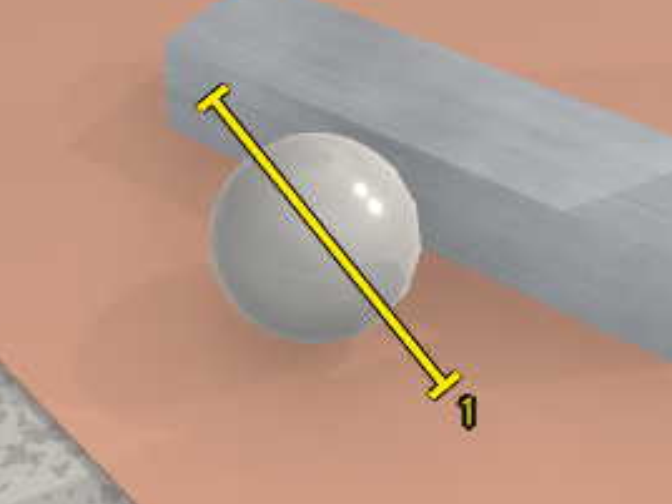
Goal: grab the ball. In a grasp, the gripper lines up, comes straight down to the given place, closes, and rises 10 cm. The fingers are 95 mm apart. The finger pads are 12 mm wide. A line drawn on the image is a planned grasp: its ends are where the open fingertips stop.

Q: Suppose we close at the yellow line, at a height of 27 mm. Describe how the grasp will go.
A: It's held firmly, and lifts cleanly.
